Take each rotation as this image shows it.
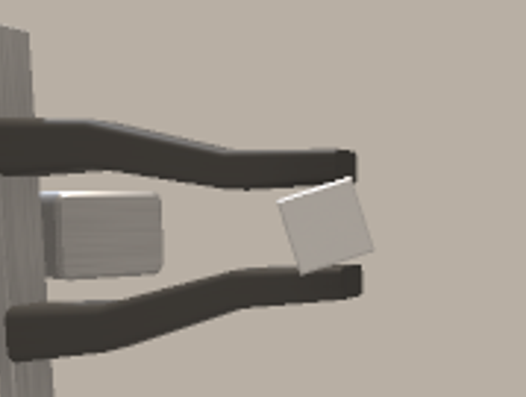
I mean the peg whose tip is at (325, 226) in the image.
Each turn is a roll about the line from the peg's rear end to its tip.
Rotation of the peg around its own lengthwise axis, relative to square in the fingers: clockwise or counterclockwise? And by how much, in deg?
15.1° counterclockwise
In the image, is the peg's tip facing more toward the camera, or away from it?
Toward
